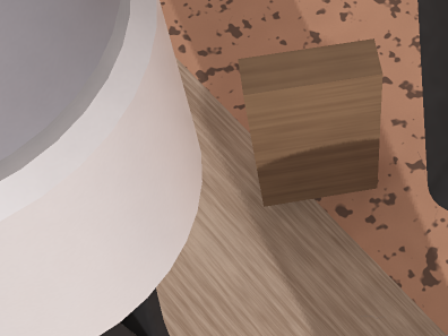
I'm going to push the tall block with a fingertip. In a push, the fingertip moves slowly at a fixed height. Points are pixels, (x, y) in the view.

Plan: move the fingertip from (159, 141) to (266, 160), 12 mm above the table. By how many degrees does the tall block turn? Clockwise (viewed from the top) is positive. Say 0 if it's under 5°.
0
